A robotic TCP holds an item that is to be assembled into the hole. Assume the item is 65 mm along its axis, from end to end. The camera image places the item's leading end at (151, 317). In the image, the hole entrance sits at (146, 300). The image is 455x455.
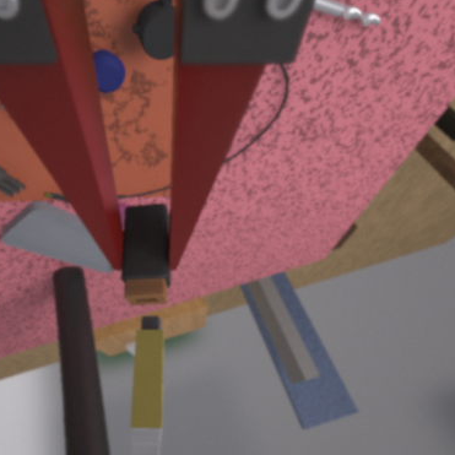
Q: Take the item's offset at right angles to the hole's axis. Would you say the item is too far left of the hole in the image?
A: No
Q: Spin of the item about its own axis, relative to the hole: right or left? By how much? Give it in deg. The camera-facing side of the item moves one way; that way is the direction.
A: Can't tell exactly from this view: probably between 3° left and 25° right. A closer look or another angle would help.
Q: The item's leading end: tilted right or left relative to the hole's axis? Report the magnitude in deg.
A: right, 2°
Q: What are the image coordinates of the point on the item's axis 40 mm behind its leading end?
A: (146, 449)
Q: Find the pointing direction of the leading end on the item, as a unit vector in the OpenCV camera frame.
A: [0.02, -0.88, 0.48]
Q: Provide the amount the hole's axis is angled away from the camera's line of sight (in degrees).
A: 72°
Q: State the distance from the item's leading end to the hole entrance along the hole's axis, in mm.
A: 5.9 mm
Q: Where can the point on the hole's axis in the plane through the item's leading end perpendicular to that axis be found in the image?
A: (146, 316)
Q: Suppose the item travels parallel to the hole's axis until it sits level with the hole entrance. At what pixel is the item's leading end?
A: (151, 301)
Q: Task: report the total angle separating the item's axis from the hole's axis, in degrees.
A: 2°
